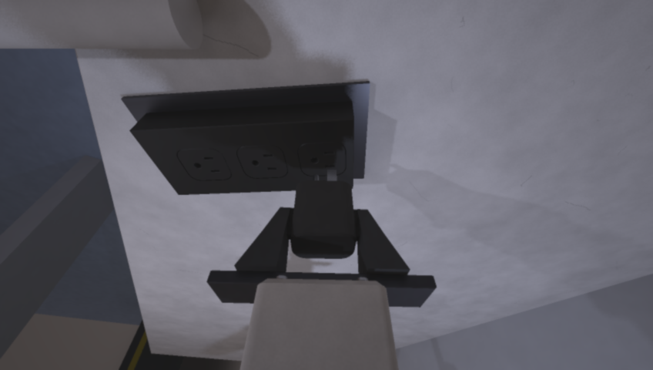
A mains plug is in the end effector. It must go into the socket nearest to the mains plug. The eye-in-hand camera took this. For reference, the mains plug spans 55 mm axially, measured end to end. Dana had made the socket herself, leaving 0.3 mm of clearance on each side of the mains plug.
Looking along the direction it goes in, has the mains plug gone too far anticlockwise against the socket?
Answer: No
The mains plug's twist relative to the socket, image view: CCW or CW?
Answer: CW
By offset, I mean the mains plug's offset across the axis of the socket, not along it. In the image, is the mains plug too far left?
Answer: No
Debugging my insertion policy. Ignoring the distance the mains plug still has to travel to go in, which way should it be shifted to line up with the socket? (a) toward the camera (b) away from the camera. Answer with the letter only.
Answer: a
